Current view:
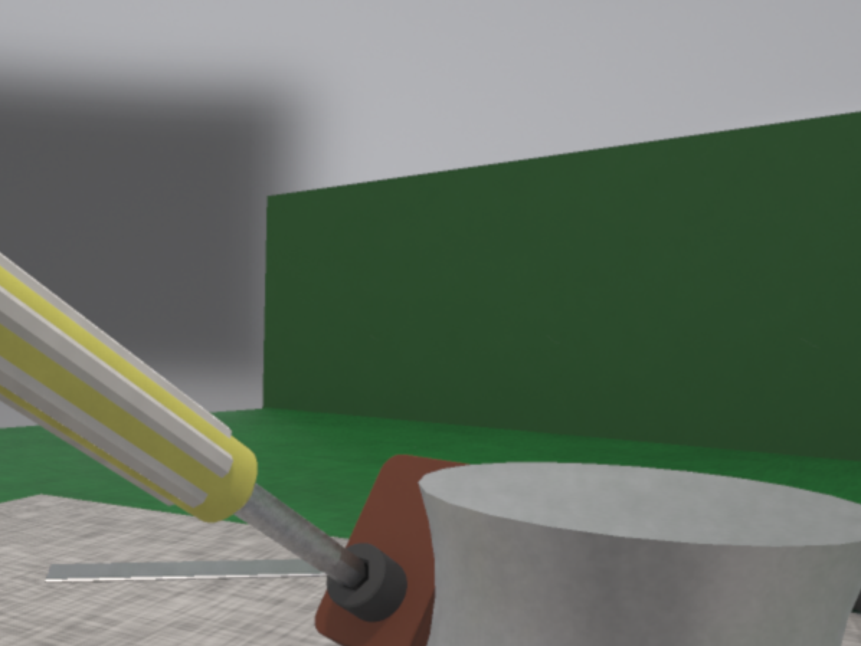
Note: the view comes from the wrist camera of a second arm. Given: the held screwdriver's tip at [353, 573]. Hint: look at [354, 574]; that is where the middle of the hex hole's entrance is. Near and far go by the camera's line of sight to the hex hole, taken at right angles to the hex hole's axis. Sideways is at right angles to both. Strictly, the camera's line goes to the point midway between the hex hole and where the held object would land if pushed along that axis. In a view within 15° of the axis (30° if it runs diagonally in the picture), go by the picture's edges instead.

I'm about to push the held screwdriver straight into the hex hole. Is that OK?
Yes. It's lined up and straight, so push it straight in.
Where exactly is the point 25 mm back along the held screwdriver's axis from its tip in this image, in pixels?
[282, 524]
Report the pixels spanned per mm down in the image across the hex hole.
4.7
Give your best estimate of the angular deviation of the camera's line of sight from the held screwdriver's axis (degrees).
41
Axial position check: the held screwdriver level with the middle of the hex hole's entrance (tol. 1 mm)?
Yes
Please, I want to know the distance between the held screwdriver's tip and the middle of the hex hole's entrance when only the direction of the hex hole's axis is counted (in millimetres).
0.2
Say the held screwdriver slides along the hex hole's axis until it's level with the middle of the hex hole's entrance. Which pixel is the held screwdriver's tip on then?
[353, 574]
